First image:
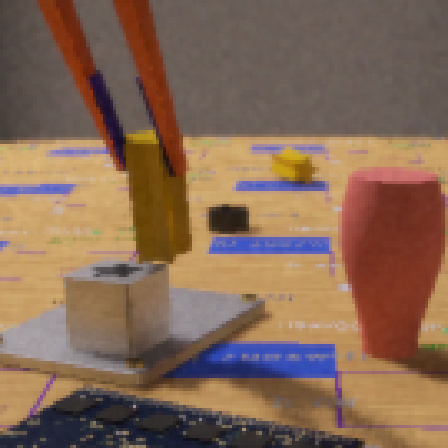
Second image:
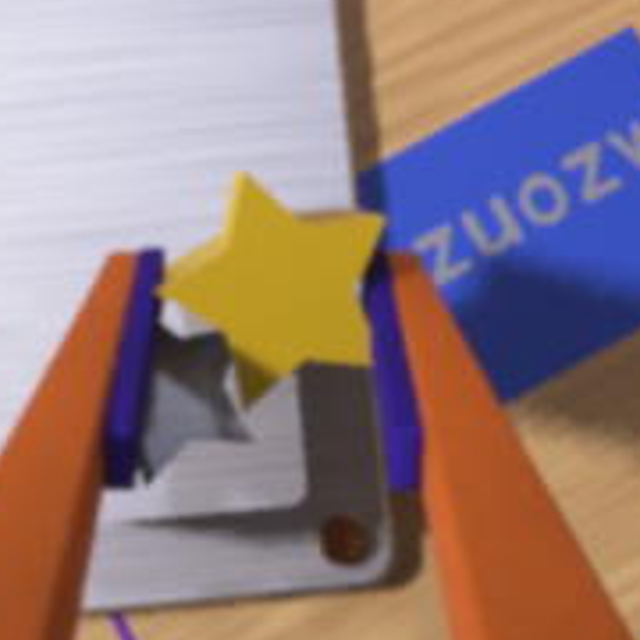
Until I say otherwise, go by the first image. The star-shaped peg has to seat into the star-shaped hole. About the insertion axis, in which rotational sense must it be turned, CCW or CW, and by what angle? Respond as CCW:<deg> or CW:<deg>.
CCW:5
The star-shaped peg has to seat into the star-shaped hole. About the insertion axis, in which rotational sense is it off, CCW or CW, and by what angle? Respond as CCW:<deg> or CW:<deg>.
CW:5
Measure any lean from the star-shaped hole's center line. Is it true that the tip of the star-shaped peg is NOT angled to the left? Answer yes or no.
yes
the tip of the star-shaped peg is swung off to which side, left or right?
right
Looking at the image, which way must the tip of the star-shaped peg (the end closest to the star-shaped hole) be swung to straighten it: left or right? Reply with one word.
left
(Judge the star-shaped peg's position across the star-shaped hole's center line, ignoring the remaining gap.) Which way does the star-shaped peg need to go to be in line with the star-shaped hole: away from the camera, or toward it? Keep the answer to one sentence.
It needs to go toward the camera.
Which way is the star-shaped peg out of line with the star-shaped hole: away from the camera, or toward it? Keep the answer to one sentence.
It is out of line away from the camera.
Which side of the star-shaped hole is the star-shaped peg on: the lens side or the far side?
the far side
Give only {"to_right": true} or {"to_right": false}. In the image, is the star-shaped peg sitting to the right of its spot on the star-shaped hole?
{"to_right": true}
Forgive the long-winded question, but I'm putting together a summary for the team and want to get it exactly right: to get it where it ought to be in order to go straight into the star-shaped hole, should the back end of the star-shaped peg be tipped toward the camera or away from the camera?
Away
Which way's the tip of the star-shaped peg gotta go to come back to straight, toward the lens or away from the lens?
Toward
